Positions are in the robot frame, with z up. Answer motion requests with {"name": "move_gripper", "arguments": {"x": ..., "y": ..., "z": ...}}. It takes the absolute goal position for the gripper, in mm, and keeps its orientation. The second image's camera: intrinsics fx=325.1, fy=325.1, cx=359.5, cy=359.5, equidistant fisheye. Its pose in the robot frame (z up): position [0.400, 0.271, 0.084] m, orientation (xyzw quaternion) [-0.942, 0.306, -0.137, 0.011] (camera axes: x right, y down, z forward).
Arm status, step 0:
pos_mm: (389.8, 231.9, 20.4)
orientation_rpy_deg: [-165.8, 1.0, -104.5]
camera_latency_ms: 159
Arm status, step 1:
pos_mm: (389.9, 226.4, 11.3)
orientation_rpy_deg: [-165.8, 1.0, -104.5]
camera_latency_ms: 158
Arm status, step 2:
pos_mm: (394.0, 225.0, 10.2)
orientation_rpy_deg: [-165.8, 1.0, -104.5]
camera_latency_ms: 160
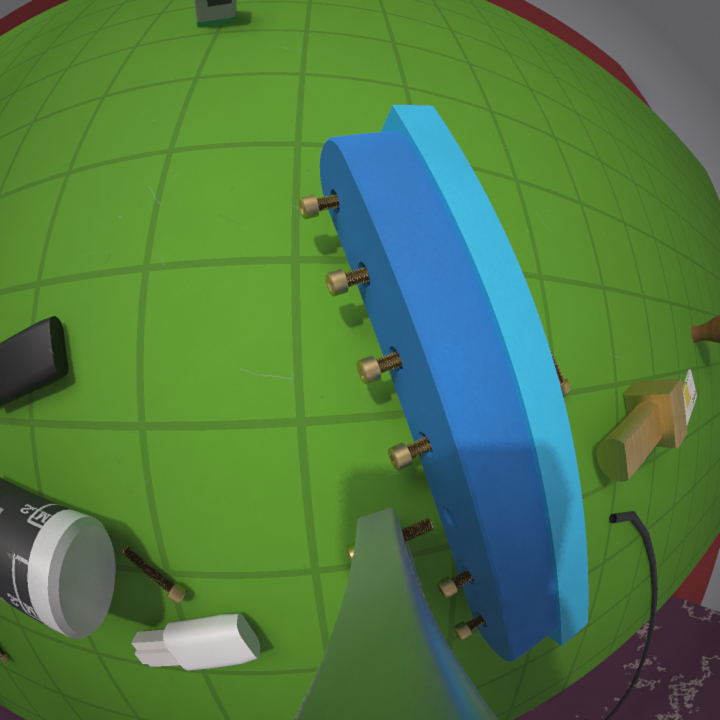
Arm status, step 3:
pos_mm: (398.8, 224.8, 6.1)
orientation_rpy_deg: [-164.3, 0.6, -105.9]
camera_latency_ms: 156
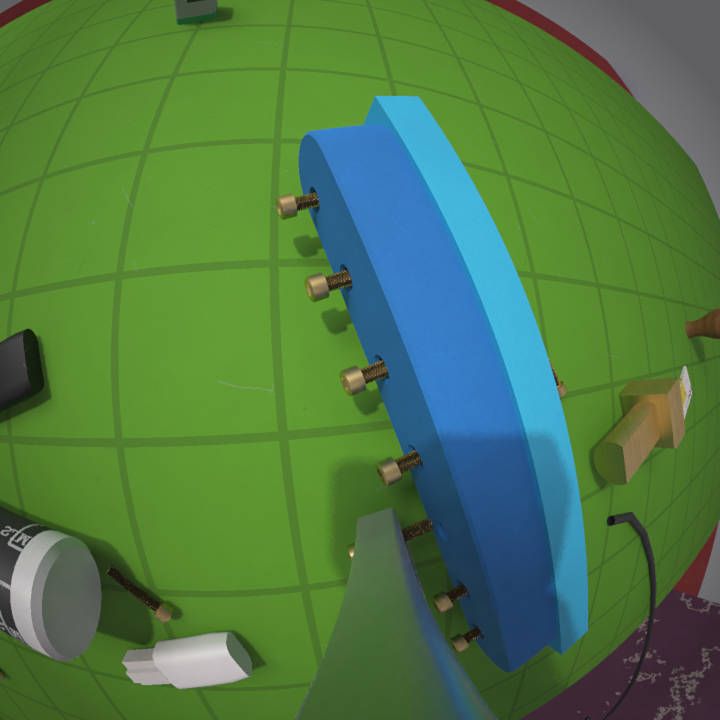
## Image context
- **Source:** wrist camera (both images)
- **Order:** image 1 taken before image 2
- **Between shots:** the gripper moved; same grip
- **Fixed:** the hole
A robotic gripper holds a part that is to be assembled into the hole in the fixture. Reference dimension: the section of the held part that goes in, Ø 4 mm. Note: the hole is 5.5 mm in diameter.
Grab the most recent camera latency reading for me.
156 ms

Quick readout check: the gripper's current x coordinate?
398.8 mm
